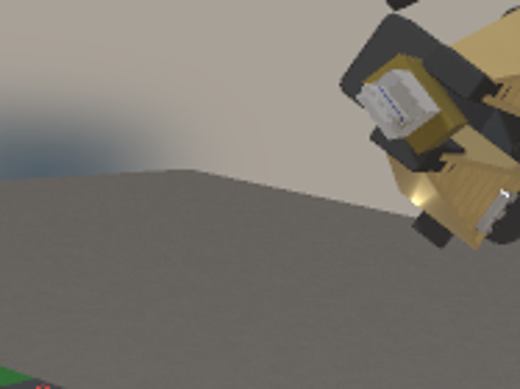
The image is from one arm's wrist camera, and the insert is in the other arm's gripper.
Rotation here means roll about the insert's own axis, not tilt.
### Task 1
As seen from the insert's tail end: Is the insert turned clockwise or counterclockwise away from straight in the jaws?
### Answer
Counterclockwise
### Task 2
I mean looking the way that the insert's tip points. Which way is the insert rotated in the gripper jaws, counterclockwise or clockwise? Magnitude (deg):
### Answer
Counterclockwise, 17 degrees
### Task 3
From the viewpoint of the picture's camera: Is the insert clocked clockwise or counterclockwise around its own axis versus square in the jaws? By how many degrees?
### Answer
Clockwise, 17 degrees
